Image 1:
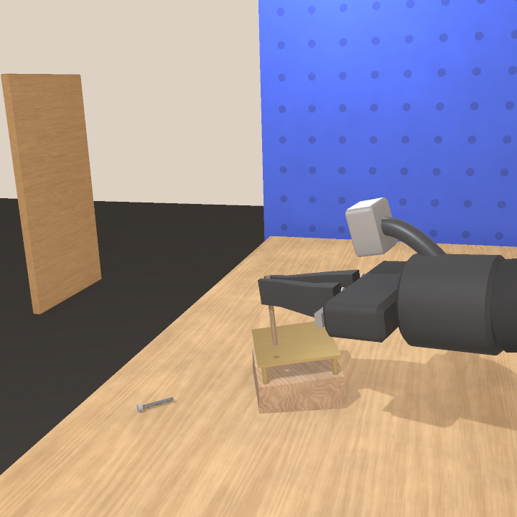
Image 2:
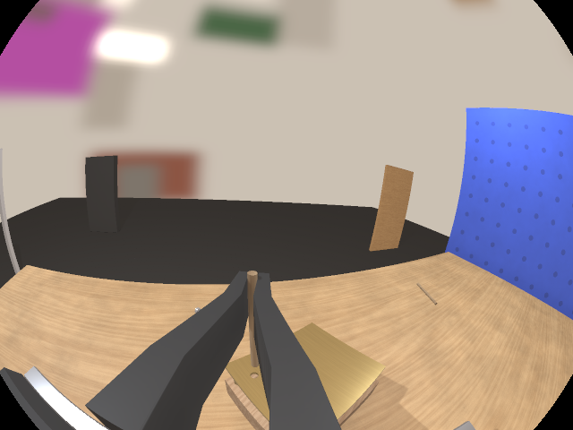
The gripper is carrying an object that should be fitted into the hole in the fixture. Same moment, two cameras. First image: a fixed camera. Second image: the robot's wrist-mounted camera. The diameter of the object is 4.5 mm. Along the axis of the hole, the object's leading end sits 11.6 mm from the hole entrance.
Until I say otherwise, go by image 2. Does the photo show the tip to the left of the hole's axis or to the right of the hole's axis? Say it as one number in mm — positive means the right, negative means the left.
0.7
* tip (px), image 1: [275, 344]
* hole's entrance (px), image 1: [276, 357]
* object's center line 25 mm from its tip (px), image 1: [272, 317]
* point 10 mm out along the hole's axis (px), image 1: [275, 346]
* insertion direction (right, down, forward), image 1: [0.11, 0.95, 0.28]
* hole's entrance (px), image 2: [254, 375]
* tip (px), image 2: [254, 364]
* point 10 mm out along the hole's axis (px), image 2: [253, 366]
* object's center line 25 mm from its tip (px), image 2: [253, 337]
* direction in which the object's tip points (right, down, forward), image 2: [-0.06, 0.98, 0.18]
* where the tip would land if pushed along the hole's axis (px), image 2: [255, 374]
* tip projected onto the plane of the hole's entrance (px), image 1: [276, 356]
